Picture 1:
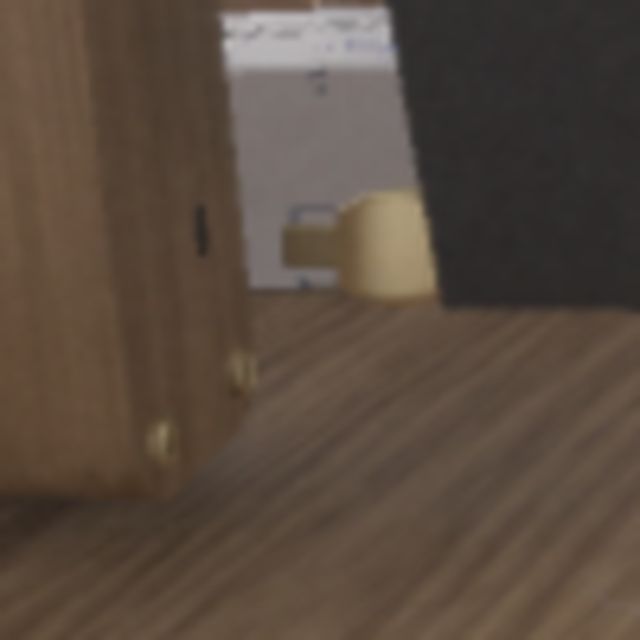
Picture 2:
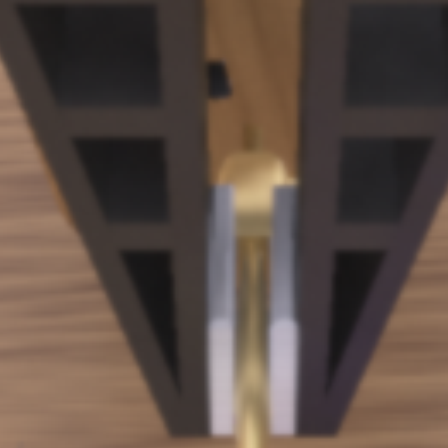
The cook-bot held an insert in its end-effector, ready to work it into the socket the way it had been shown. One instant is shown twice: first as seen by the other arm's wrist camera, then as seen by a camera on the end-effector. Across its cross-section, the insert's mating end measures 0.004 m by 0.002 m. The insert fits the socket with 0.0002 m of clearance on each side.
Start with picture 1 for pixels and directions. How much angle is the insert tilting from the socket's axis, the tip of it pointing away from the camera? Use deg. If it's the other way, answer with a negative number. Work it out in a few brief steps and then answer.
Tip at [286, 246]
10 mm back along its center line: [395, 246]
If it were straight, that would be at [395, 246]
The difference has a component of 0.0 px away from the camera
At about 3.63 px/mm, that's 0.0 / 3.63 = 0.0 mm
Its back end leans asin(0.0 / 10) = 0° that way
Answer: 0
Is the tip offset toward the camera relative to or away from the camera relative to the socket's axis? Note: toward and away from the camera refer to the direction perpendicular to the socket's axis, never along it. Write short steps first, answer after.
Picture 1: tip at [286, 246], socket at [201, 230]
Picture 2: tip at [253, 140], socket at [216, 80]
Let g be the gap along the axis, d the offset away from picture 1's camera, and s the offset downward in picture 1
s ≈ 1.4 mm
In picture 1 it looks 7.4 mm out along the axis: 0.93 g + 0.37 d = 7.4
In picture 2 it looks 3.7 mm across the axis (right is positive): 1.0 d - 0.05 s = 3.7
Solving: g = 6.5 mm, d = 3.8 mm
Answer: Away
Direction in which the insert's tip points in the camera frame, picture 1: [-0.90, -0.02, 0.43]
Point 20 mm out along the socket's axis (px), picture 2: [214, 226]
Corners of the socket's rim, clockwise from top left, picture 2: [199, 62], [223, 58], [233, 96], [209, 100]
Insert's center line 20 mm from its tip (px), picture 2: [253, 292]
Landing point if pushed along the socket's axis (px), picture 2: [253, 94]
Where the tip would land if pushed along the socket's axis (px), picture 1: [216, 247]
